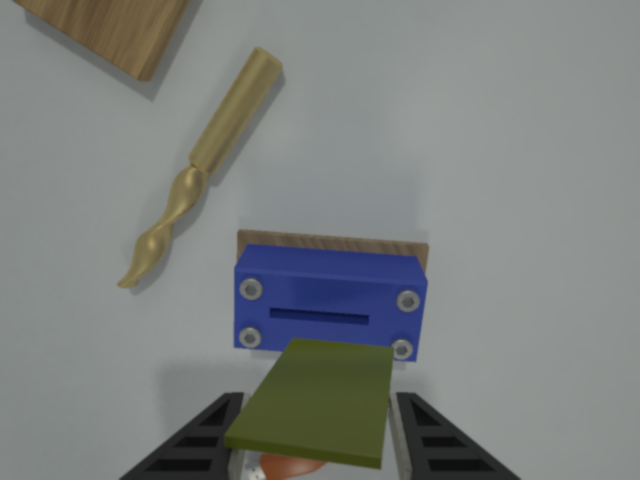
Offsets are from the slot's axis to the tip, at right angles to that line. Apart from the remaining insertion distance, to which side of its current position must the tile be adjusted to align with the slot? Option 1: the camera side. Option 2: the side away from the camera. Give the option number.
1

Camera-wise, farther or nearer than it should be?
Farther

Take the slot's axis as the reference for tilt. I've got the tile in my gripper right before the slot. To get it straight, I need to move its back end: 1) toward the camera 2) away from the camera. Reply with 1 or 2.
2

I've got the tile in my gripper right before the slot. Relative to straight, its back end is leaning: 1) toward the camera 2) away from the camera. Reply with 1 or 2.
1

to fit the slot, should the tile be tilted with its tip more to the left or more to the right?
left

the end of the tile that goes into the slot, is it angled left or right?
right

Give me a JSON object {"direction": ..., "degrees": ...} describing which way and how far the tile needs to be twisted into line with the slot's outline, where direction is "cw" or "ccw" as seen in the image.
{"direction": "cw", "degrees": 3}

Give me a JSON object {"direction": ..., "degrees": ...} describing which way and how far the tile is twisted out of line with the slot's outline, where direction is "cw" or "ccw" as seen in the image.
{"direction": "ccw", "degrees": 3}

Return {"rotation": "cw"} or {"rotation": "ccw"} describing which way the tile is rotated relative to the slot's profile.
{"rotation": "ccw"}

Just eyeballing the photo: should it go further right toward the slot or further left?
It should go further left.

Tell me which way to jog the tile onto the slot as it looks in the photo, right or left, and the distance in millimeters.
Left, 7.1 millimeters

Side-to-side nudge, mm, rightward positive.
-7.1 mm
